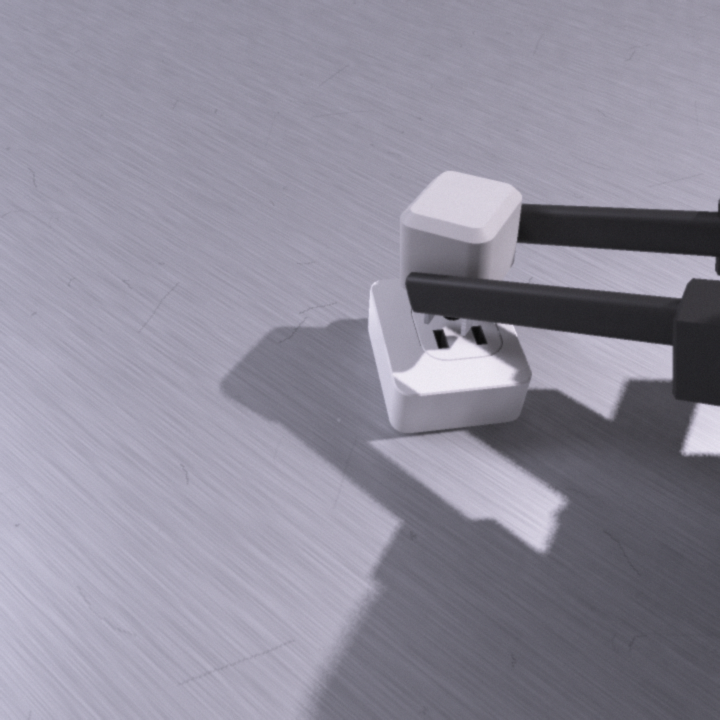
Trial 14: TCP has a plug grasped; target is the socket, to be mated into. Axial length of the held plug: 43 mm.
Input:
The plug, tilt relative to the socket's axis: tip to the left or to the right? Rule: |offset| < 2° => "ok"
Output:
right

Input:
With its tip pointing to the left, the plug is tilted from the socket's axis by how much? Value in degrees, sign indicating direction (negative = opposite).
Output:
-5

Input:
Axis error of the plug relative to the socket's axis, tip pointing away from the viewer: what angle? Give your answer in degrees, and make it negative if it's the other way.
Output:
-5

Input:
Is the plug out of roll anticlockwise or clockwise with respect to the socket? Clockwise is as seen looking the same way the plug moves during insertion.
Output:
clockwise
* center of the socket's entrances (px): [456, 325]
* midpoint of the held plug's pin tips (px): [454, 315]
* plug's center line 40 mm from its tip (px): [461, 208]
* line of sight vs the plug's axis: 51°
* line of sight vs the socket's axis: 45°
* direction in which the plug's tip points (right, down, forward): [0.03, 0.74, 0.67]
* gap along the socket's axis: 3.9 mm
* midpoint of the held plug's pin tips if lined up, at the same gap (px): [457, 317]
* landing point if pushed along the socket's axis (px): [453, 324]
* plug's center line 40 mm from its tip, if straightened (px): [472, 216]
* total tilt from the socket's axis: 7°
